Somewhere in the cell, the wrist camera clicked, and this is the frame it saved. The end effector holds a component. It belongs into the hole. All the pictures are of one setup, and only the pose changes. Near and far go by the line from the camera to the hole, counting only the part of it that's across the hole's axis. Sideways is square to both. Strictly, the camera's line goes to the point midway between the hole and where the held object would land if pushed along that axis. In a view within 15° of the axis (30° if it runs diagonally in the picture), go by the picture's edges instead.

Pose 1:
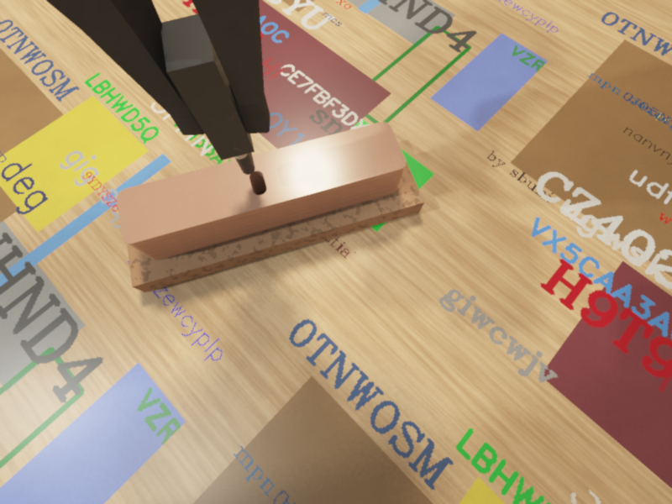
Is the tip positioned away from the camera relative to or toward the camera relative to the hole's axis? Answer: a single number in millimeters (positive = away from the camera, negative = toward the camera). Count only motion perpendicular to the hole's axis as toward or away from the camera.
1

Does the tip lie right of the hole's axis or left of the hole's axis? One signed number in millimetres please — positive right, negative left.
-1

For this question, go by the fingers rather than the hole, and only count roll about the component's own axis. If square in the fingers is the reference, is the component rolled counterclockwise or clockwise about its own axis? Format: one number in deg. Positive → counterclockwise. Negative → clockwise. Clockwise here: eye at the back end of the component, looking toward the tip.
14
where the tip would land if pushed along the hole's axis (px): x=255, y=181
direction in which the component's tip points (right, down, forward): [0.04, 0.33, 0.94]
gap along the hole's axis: 12 mm

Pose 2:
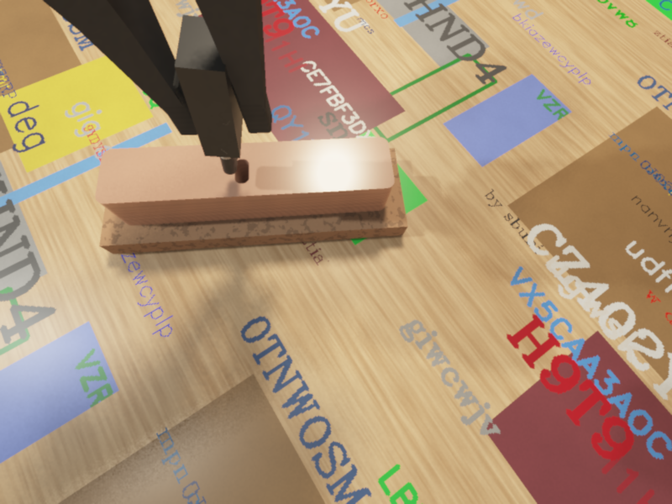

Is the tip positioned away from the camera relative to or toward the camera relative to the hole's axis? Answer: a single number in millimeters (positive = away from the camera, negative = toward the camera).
-2

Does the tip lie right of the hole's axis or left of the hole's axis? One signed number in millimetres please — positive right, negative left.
-3

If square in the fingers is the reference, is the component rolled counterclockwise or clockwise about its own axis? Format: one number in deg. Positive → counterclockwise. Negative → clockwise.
0

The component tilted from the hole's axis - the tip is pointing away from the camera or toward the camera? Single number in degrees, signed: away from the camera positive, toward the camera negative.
3
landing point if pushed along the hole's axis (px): x=236, y=177
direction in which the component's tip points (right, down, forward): [-0.16, 0.33, 0.93]
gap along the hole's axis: 9 mm
